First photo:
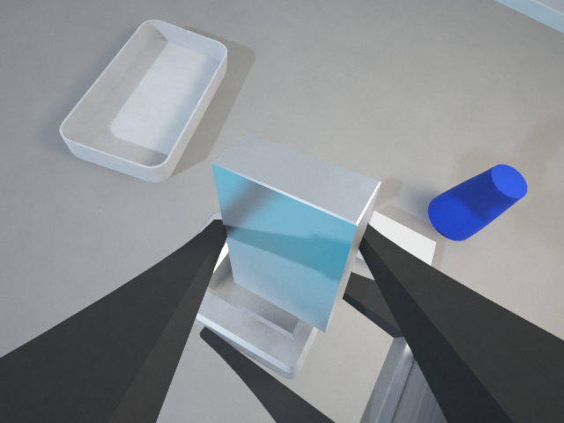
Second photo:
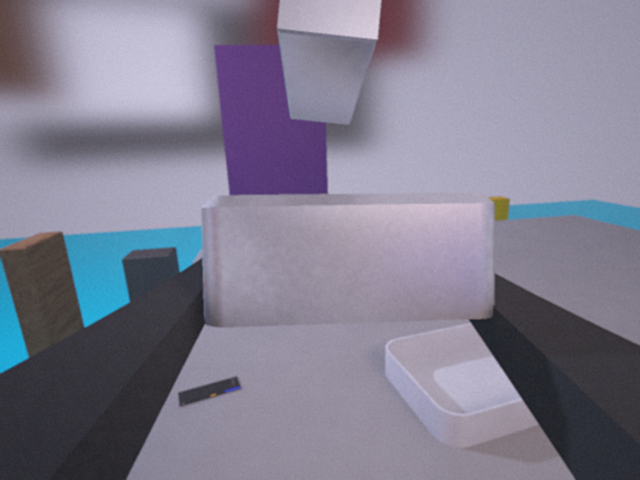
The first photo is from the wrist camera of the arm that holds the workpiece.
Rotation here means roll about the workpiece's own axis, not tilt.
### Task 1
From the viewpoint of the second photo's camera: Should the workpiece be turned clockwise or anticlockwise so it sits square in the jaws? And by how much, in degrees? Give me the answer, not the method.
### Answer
clockwise, 30 degrees
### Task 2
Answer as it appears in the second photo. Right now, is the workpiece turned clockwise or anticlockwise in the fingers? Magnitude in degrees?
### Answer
anticlockwise, 30 degrees
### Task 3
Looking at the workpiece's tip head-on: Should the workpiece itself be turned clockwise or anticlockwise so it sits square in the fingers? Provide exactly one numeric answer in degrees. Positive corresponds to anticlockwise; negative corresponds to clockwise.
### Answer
-30
